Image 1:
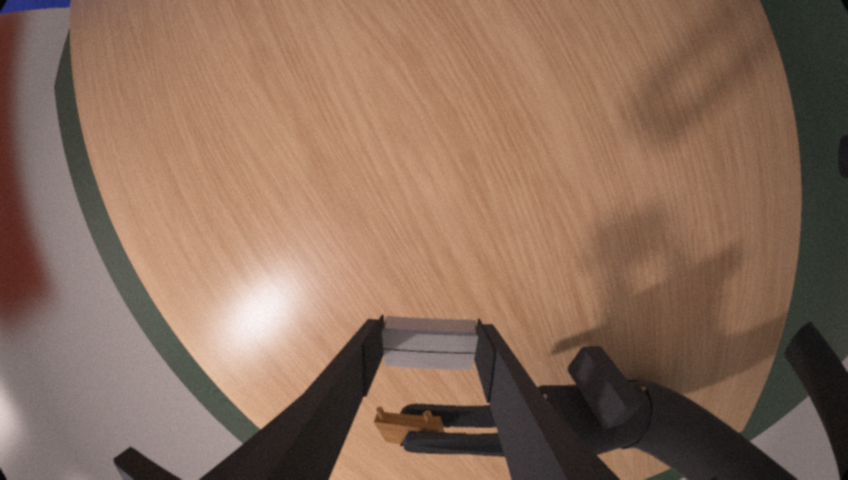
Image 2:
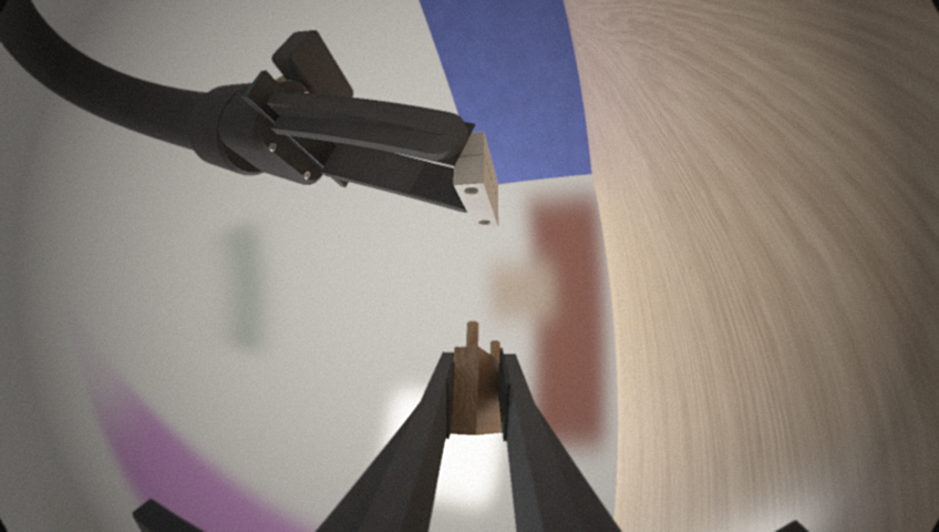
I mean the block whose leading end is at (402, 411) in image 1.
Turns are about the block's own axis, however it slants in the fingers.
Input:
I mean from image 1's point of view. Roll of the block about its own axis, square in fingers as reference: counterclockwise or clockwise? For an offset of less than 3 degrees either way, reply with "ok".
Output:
Clockwise
